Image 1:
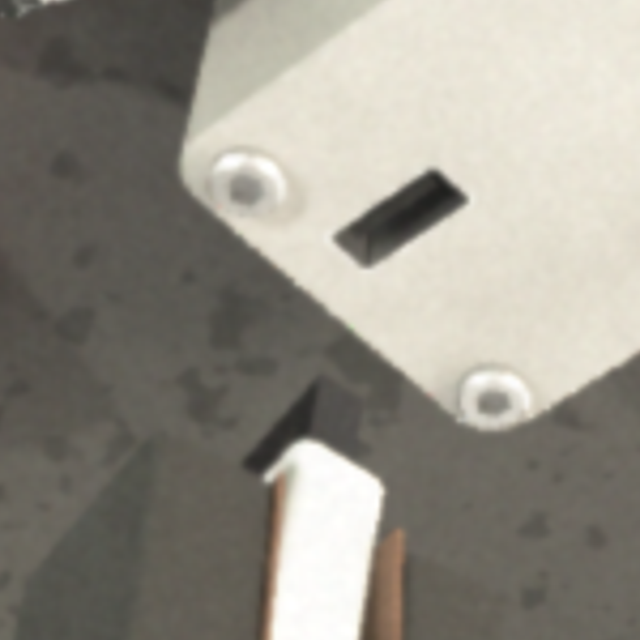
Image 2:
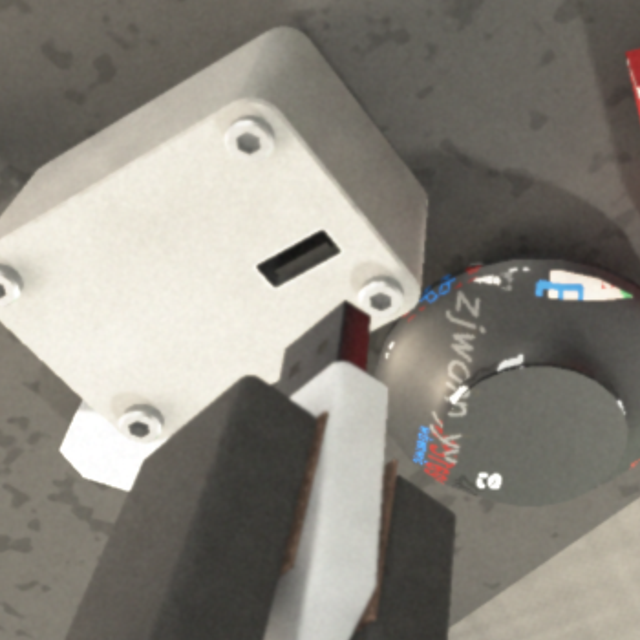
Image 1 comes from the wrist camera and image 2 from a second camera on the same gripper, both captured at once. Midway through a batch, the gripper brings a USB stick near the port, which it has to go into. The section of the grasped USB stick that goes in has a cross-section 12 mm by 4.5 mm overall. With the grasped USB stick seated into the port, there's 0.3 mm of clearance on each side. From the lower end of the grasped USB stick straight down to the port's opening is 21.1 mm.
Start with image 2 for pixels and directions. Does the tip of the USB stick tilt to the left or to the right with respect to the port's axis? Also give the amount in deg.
left, 3 degrees
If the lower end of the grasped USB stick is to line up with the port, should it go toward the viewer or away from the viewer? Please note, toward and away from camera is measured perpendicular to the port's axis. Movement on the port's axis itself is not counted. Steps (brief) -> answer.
Image 2: tip at [327, 331], port at [298, 258]
Image 1: tip at [302, 431], port at [399, 219]
Let g be the gap along the axis, d the offset away from image 2's camera, and s the offset to the right in image 2
s ≈ 6.2 mm
In image 2 it looks 7.9 mm out along the axis: 0.61 g + 0.79 d - 0.03 s = 7.9
In image 1 it looks 17.9 mm out along the axis: 0.63 g - 0.78 d - 0.01 s = 17.9
Solving: g = 21.1 mm, d = -6.0 mm
So: away
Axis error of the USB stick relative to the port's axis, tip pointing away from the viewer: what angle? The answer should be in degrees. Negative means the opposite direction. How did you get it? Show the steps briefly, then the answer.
If it were straight, the USB stick would be seen about 41° from end-on
It's seen about 47° from end-on
Its rear end leans 47 - 41 = 6° away from the viewer, so its tip points toward the viewer
So: -6
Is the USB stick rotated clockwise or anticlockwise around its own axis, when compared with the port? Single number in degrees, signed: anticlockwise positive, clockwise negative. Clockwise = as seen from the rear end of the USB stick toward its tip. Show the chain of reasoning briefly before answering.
Across its tip, its midline runs from [314, 323] to [341, 340]
Matched to the port, that would run from [317, 321] to [338, 342]
So it's rolled about 13° anticlockwise
So: 13
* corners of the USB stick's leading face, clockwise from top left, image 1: [321, 371], [367, 399], [285, 489], [239, 462]
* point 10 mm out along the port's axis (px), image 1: [392, 293]
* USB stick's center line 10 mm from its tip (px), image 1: [285, 511]
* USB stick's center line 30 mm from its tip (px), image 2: [295, 559]
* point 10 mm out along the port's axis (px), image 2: [286, 302]
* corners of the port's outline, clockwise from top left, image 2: [253, 265], [323, 227], [343, 251], [274, 289]
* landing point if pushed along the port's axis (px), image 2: [347, 234]
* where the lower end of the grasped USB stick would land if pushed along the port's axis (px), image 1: [324, 265]
